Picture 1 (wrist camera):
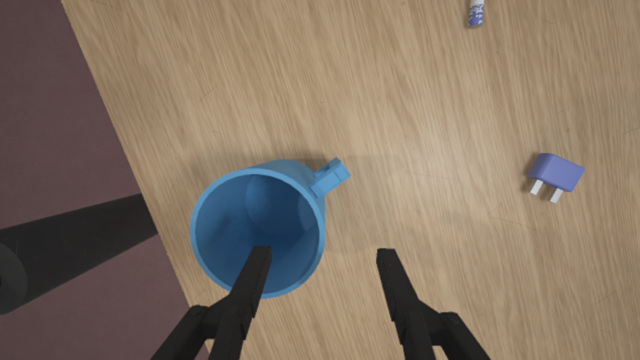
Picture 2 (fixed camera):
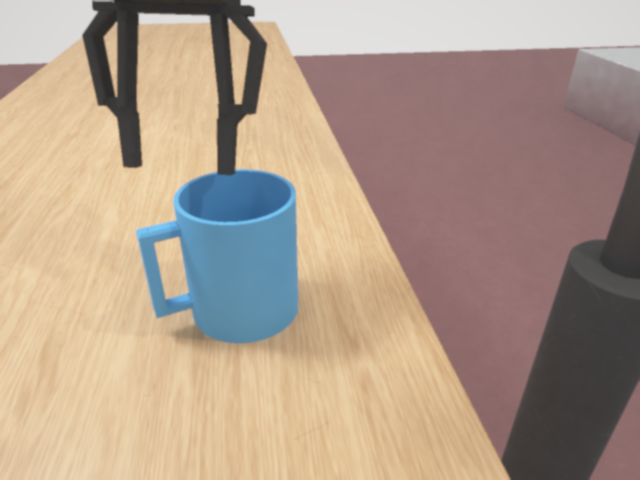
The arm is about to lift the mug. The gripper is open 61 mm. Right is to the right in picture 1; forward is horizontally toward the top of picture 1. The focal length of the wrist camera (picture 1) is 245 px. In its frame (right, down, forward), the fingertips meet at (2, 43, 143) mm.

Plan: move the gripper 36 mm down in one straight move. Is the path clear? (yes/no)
yes
